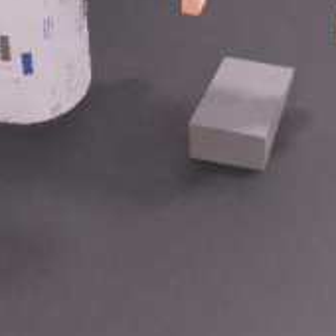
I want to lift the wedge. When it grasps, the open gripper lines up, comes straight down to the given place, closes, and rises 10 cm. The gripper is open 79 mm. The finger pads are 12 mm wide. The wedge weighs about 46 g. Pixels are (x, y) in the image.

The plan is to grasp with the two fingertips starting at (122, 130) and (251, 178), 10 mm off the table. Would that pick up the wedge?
No
